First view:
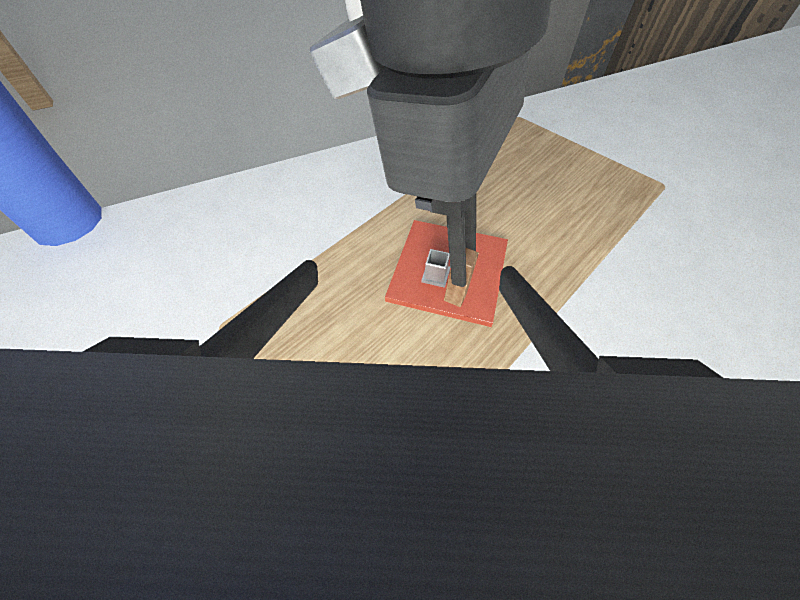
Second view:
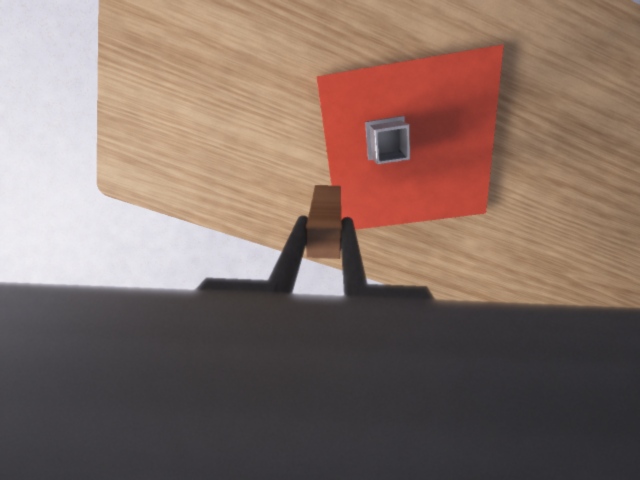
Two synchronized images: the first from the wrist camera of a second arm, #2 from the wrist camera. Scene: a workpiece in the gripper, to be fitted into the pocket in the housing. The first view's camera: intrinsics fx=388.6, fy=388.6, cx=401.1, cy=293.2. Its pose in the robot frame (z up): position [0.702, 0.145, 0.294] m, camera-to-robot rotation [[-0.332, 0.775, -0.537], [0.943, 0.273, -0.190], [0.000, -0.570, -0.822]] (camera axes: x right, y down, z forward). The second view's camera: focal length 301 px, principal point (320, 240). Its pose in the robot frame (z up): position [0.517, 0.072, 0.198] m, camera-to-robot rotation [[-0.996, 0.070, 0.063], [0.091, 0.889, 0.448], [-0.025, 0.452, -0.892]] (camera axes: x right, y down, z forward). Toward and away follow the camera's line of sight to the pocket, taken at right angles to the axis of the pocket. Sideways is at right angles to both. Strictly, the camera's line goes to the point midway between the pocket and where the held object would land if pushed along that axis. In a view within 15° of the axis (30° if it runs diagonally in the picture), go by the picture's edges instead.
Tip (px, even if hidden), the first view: (455, 297)
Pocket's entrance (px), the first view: (438, 258)
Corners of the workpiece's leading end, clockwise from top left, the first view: (450, 287), (466, 294), (460, 307), (444, 300)
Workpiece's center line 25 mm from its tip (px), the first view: (459, 279)
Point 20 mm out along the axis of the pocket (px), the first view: (439, 242)
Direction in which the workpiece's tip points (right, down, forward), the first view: [-0.02, 0.54, 0.84]
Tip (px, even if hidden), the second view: (327, 197)
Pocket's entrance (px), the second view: (392, 145)
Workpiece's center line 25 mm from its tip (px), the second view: (325, 215)
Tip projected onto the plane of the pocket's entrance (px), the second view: (327, 195)
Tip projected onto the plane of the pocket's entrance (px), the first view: (454, 299)
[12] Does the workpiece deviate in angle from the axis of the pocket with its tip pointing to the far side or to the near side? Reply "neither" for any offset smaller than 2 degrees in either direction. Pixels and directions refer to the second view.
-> neither
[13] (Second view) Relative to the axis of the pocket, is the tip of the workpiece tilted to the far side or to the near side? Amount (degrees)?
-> 1 degree to the near side
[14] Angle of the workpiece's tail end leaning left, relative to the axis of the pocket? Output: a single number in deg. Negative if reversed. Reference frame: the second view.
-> 2
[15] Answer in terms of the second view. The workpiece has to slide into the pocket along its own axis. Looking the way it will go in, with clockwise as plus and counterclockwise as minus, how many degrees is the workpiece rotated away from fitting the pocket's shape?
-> +9°
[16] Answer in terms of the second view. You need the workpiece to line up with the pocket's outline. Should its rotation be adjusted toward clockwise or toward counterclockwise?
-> It should be adjusted toward counterclockwise.
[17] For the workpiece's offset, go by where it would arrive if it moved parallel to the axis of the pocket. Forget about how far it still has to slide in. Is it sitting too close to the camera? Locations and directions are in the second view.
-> No
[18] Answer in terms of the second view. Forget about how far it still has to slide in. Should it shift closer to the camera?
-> Yes
